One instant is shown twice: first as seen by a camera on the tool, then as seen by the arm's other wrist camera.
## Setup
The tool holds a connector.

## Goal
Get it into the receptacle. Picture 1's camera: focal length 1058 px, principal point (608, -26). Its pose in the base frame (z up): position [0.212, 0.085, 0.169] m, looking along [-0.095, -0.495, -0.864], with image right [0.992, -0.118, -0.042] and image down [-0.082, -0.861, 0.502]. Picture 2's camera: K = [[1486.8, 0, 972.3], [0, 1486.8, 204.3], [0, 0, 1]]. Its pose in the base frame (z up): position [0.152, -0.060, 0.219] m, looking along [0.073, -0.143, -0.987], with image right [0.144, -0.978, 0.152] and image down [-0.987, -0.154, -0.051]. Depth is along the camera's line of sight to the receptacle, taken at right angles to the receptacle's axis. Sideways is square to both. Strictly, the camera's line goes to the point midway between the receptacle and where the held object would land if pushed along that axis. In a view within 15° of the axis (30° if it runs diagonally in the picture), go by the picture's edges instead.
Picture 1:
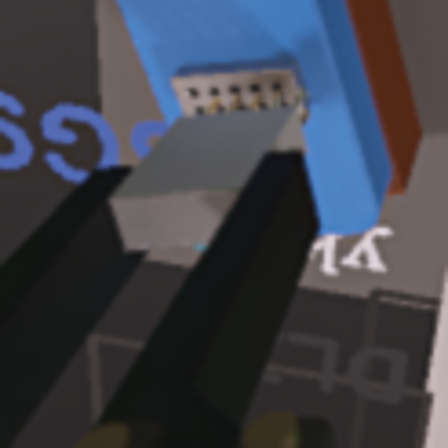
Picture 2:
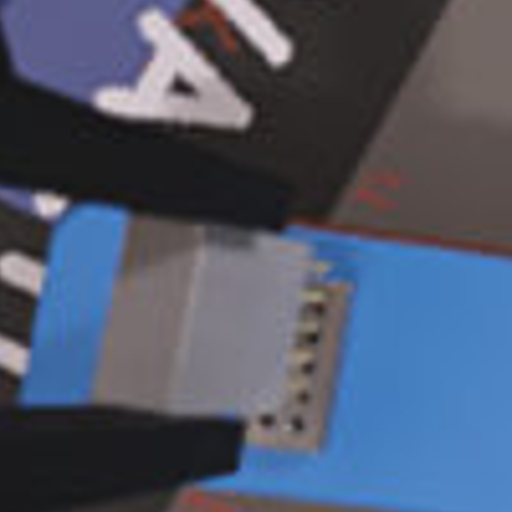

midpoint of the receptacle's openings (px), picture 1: (237, 99)
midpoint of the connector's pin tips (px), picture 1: (262, 106)
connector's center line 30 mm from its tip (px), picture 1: (189, 212)
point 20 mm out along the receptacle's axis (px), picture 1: (190, 183)
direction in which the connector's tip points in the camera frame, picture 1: [0.02, -0.35, 0.93]
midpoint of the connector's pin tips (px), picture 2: (297, 324)
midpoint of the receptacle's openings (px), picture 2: (291, 364)
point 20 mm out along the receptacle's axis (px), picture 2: (234, 374)
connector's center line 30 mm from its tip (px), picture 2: (157, 313)
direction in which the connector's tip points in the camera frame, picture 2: [0.00, 0.12, 0.99]
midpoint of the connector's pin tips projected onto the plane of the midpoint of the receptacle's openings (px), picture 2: (302, 324)
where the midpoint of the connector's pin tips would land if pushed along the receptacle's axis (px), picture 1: (266, 99)
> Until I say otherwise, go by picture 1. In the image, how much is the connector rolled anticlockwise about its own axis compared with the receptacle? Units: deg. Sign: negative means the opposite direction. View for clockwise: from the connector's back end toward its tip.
0
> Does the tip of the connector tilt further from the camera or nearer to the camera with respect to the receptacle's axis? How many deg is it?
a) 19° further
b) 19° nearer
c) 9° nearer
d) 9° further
d
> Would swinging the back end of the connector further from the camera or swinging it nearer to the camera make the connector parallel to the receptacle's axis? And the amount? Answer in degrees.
further, 9°
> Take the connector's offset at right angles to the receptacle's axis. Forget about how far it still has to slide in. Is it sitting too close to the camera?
Yes
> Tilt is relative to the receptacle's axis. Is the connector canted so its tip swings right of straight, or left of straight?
Right
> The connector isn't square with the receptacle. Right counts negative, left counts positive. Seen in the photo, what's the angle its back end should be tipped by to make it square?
-4°
